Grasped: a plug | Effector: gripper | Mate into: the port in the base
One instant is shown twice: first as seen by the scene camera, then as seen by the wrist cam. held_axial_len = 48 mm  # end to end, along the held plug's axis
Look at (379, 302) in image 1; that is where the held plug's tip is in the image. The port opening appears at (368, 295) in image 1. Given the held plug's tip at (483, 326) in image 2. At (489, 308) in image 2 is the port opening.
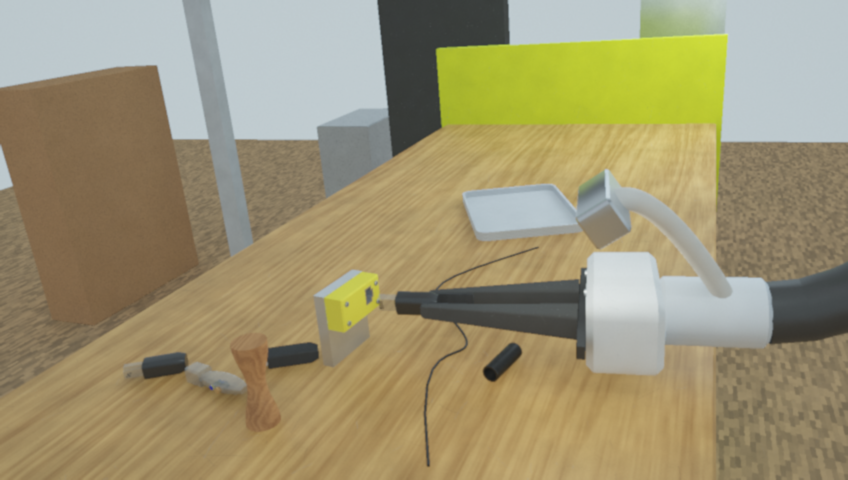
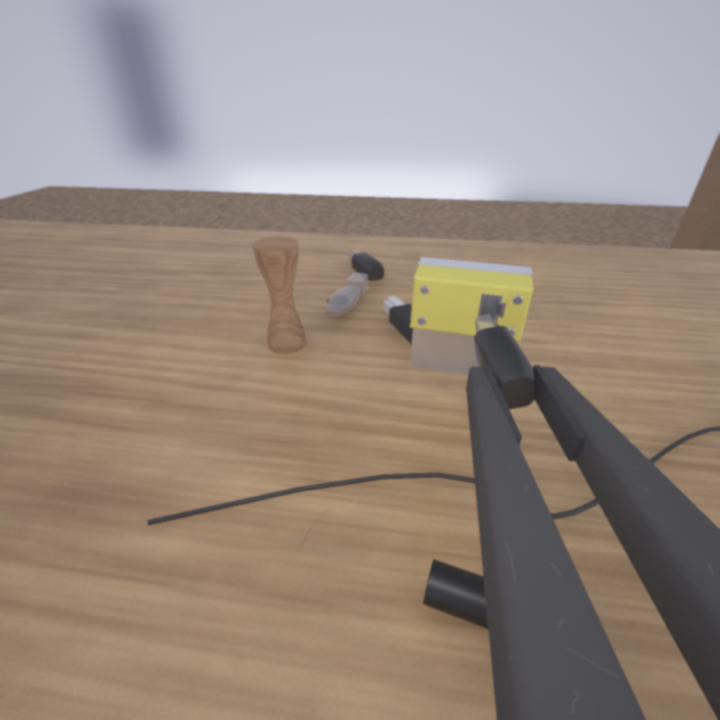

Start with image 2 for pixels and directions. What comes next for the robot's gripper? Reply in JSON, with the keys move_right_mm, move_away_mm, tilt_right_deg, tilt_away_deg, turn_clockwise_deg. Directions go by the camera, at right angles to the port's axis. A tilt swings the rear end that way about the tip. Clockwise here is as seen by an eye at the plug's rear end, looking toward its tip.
{"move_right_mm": 2.4, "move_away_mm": -3.2, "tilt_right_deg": -15, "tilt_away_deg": -2, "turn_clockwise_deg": 14}
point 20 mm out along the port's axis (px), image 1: (389, 299)
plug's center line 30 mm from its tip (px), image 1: (415, 303)
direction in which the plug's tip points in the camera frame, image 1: [-0.97, 0.00, 0.24]
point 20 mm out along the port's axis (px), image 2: (488, 329)
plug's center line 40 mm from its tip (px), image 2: (510, 379)
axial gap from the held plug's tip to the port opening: 11.2 mm
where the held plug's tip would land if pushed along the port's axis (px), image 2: (483, 314)
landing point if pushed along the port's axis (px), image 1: (367, 300)
